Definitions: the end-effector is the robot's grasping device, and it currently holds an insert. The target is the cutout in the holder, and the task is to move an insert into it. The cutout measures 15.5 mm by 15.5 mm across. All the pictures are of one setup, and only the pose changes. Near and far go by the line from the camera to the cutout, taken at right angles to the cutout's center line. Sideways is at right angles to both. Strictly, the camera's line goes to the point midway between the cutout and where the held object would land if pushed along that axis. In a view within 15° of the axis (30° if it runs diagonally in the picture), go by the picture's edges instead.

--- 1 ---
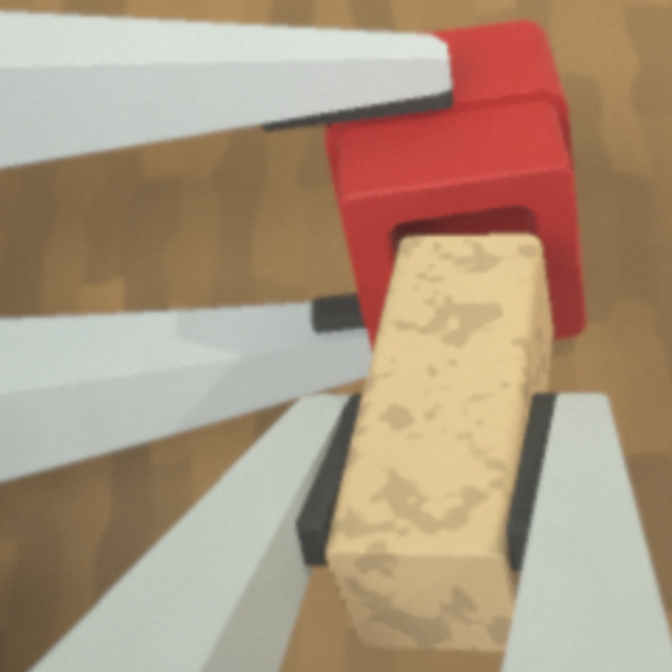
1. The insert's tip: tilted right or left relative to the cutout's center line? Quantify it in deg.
Right, 13°
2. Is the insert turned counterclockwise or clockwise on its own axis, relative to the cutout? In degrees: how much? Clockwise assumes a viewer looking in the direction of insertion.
Counterclockwise, 1°
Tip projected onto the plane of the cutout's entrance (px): (472, 256)

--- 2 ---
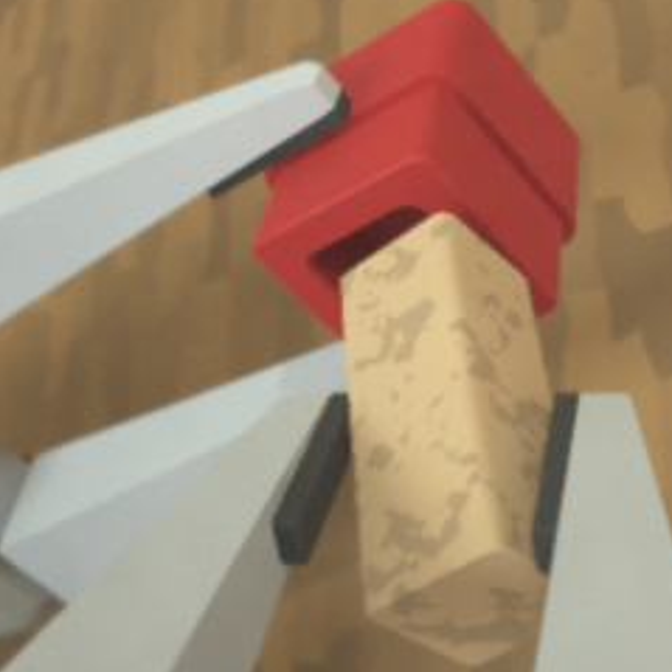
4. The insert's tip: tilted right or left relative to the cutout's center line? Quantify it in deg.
Left, 12°
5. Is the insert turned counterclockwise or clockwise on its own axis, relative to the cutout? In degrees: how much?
Counterclockwise, 1°
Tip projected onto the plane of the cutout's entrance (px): (437, 264)

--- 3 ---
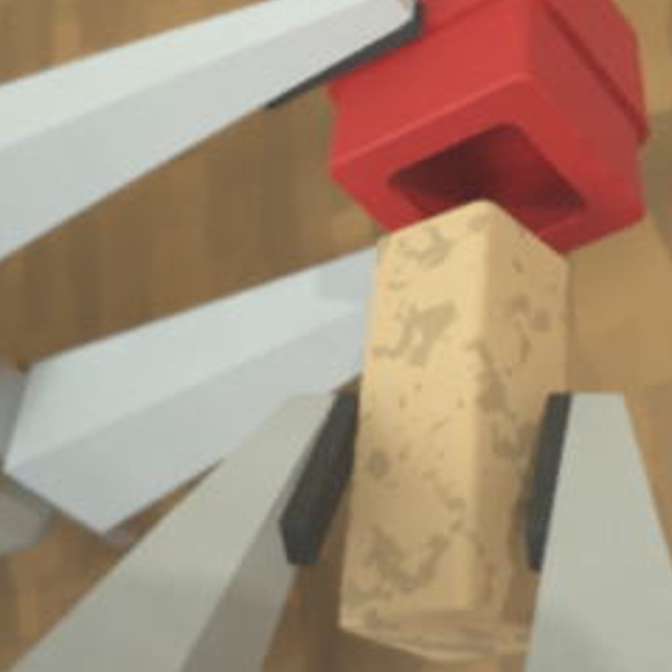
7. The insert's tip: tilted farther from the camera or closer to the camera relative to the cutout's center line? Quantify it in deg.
Closer, 9°
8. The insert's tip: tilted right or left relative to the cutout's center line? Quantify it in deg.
Right, 3°
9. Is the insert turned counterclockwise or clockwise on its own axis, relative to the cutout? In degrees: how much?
Counterclockwise, 3°
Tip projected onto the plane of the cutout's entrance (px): (474, 209)

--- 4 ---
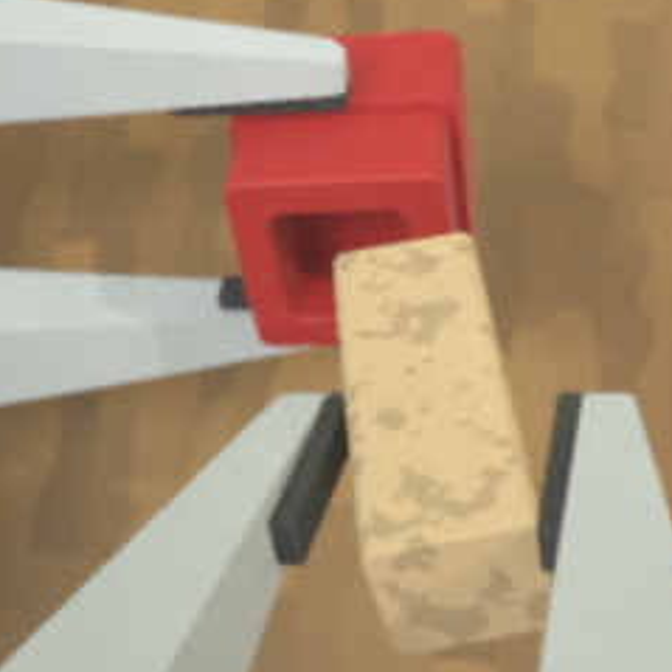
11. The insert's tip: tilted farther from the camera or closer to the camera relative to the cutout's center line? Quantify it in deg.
Farther, 4°
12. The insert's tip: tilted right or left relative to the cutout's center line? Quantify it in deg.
Left, 8°
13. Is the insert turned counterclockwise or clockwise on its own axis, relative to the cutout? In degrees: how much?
Counterclockwise, 3°
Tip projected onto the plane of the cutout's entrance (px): (416, 233)

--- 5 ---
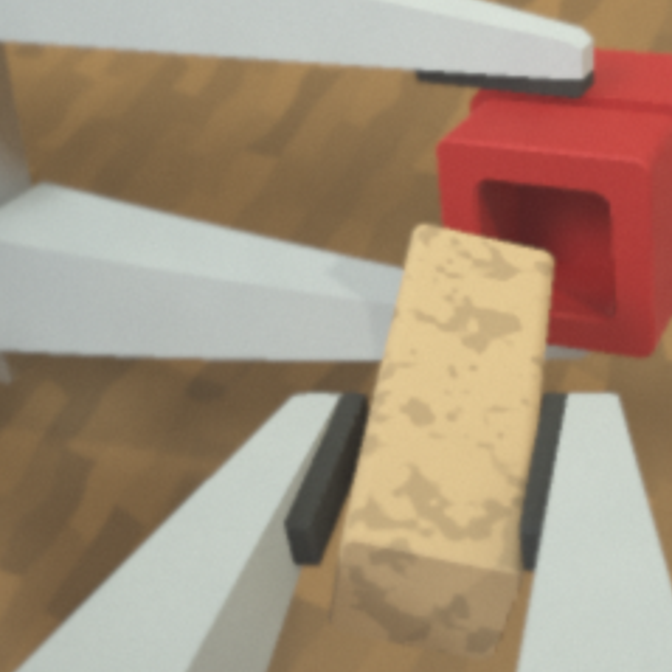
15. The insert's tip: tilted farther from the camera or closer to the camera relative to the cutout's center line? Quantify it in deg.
0°
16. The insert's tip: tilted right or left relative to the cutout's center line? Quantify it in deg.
Left, 20°
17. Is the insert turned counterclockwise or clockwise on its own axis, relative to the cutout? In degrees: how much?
Clockwise, 18°
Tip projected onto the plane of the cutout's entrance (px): (510, 243)

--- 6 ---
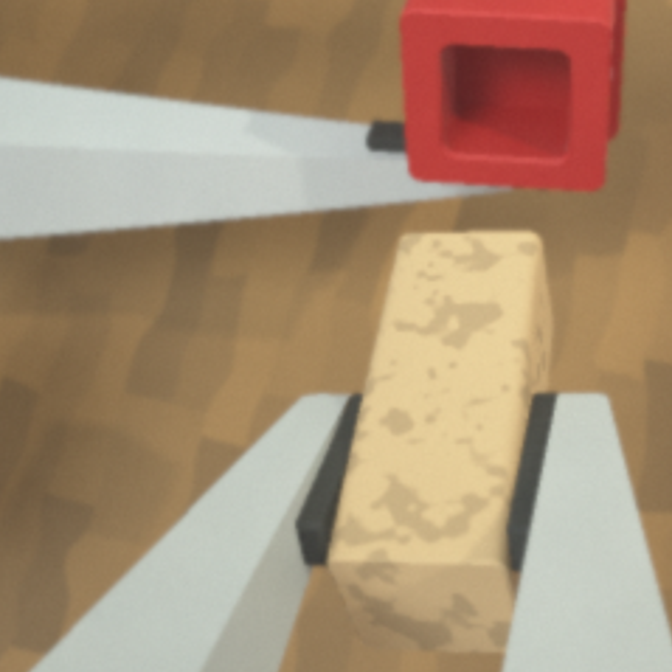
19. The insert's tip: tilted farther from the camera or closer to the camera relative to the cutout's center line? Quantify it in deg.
Closer, 2°
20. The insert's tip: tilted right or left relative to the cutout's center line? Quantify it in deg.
0°
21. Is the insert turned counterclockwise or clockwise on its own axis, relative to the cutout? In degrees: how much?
Counterclockwise, 6°
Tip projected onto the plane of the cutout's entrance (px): (504, 136)

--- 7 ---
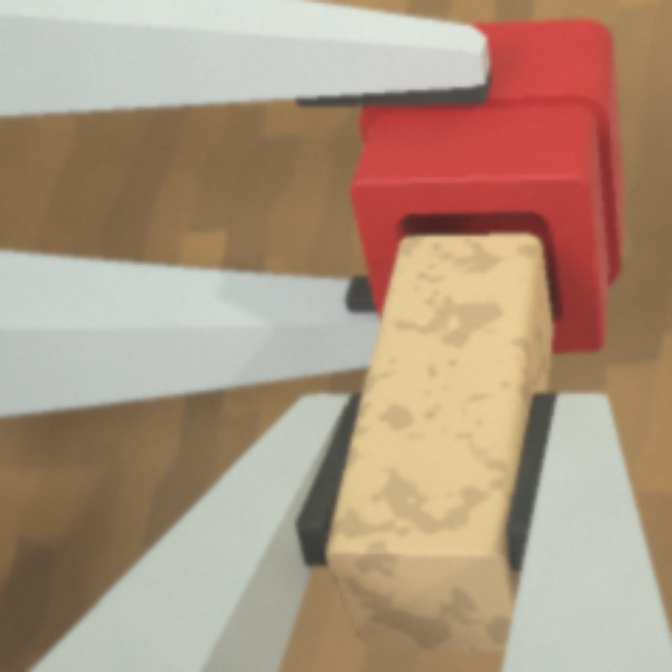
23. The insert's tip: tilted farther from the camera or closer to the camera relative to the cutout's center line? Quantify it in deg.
0°
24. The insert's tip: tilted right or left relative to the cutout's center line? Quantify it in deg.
0°
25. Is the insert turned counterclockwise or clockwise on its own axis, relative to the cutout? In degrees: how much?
0°
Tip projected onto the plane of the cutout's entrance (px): (480, 273)

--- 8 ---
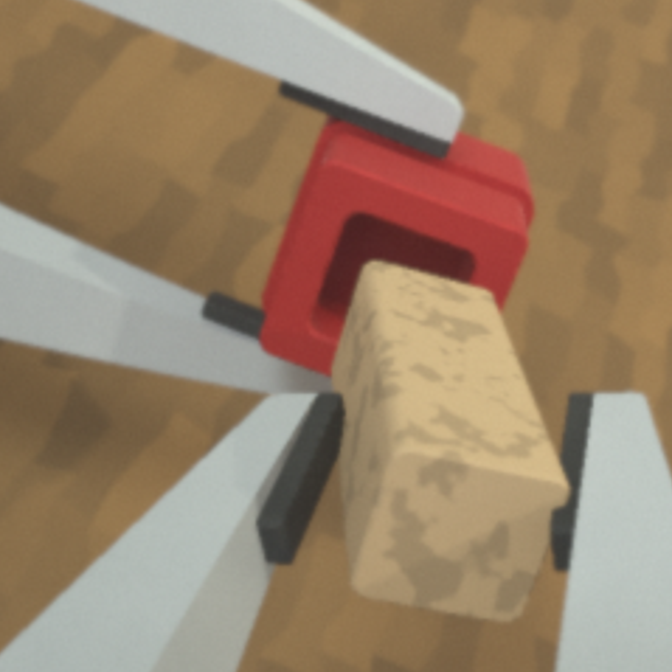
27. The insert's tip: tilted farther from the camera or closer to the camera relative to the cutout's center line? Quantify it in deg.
Closer, 1°
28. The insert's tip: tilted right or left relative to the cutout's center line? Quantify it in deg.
Left, 7°
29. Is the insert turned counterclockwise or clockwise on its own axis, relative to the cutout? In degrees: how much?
Counterclockwise, 3°
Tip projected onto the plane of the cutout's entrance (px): (413, 308)
